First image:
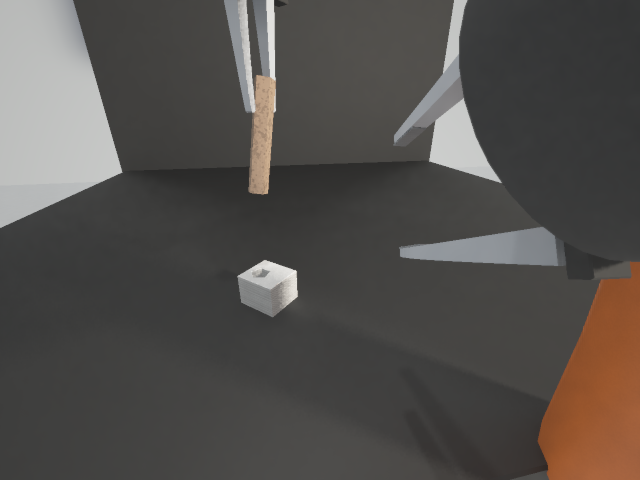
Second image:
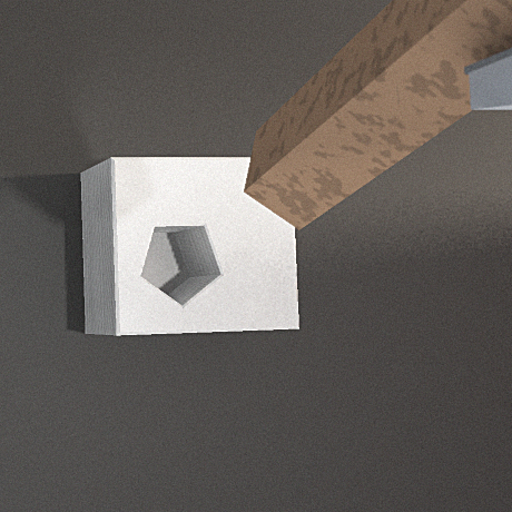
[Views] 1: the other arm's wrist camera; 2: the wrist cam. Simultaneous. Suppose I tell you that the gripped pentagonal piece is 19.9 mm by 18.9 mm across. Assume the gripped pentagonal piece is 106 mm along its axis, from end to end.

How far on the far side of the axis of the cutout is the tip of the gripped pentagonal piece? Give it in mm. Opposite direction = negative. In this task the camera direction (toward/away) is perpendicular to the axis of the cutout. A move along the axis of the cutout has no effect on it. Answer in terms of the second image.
-2.3
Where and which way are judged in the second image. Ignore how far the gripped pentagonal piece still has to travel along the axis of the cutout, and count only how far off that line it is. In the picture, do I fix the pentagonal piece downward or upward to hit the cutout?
Fix it downward in the picture.
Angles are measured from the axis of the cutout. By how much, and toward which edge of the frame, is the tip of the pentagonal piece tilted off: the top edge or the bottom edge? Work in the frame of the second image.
11° toward the bottom edge
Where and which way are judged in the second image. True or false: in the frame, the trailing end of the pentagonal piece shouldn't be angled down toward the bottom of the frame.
False
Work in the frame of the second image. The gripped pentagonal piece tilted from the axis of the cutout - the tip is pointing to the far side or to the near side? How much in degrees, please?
3° to the near side
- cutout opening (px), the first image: (260, 272)
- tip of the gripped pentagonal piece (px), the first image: (257, 192)
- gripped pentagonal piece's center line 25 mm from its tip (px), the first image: (259, 167)
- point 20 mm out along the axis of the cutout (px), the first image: (258, 257)
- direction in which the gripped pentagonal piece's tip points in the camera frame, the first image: [-0.12, 0.96, 0.26]
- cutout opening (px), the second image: (181, 261)
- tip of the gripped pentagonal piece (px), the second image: (292, 175)
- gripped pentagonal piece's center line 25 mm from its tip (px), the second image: (348, 129)
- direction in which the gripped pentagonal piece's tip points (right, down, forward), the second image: [-0.24, 0.29, 0.93]
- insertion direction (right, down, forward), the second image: [-0.24, 0.10, 0.97]
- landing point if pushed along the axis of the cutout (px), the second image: (161, 212)
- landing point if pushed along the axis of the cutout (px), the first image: (264, 267)
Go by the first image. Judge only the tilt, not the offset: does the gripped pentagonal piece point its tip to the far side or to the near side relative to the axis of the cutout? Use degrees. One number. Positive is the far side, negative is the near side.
-7
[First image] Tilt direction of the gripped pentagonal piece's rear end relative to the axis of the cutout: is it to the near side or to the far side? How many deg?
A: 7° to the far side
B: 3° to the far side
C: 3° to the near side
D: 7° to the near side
A
